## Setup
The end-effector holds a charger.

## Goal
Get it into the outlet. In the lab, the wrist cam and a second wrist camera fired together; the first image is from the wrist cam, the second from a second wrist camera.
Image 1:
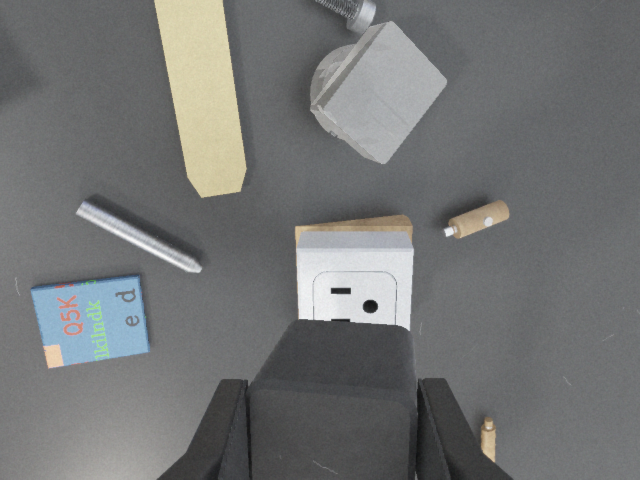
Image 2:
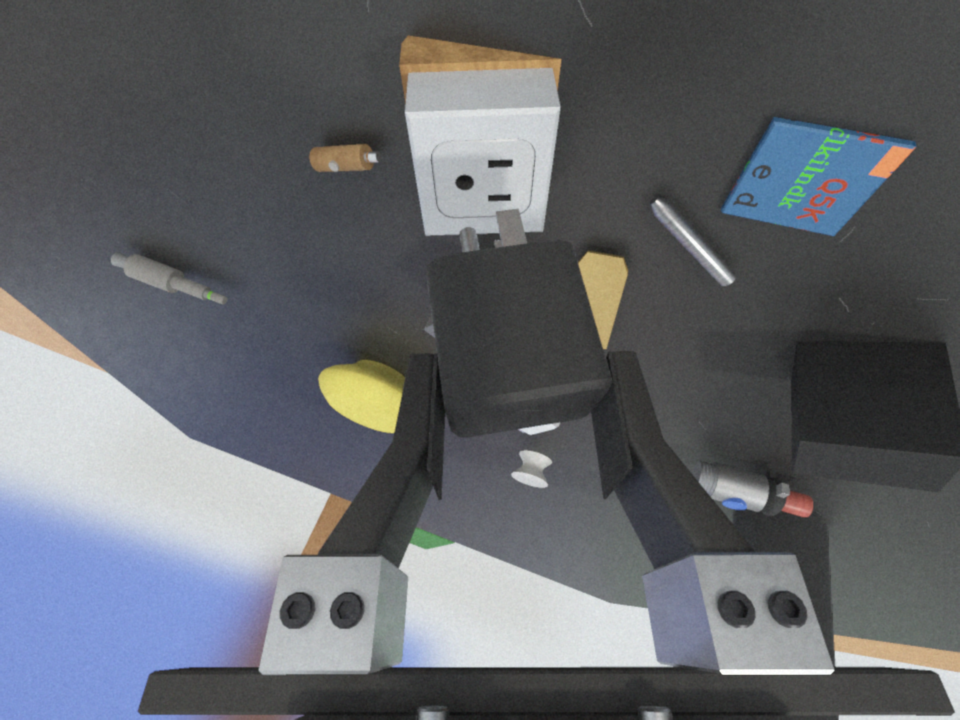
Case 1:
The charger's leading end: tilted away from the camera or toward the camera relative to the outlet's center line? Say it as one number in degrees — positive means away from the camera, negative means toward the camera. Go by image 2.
-8
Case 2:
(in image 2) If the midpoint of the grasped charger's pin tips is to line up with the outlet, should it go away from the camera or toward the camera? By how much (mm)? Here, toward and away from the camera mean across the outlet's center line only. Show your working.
Image 2: leading end at [487, 228], outlet at [483, 182]
Image 1: leading end at [354, 344], outlet at [354, 306]
Let g be the gap along the axis, d the offset away from image 2's camera, and s the offset to the right in image 2
s ≈ 0.6 mm
In image 2 it looks 12.3 mm out along the axis: 0.63 g + 0.78 d = 12.3
In image 1 it looks 12.3 mm out along the axis: 0.46 g - 0.89 d - 0.01 s = 12.3
Solving: g = 22.3 mm, d = -2.3 mm
Answer: away, 2.3 mm
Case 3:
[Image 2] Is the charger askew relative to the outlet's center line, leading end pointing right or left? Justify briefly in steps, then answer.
Leading end at [487, 228]
50 mm back along its center line: [522, 395]
If it were straight, that would be at [496, 386]
The difference has a component of 26.4 px right
At about 4.27 px/mm, that's 26.4 / 4.27 = 6.2 mm
Its back end leans asin(6.2 / 50) = 7° that way, so its leading end points left
Answer: left
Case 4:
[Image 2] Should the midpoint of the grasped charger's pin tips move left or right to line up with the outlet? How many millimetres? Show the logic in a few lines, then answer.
Leading end at [487, 228], outlet at [483, 182]
Gap along the axis ≈ 22.5 mm
Pushed straight in, it lands at [485, 175]
Its miss has a component of 1.9 px right
Scale that way ≈ 3.23 px/mm
Offset = 1.9 / 3.23 = 0.6 mm
Answer: left, 0.6 mm
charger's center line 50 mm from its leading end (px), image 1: [331, 436]
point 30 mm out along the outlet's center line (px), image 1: [356, 351]
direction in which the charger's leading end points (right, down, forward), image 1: [0.18, -0.20, 0.96]
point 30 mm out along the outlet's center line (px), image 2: [487, 254]
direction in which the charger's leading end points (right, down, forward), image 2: [-0.16, -0.91, 0.37]
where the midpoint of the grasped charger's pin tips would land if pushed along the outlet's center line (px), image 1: [353, 311]
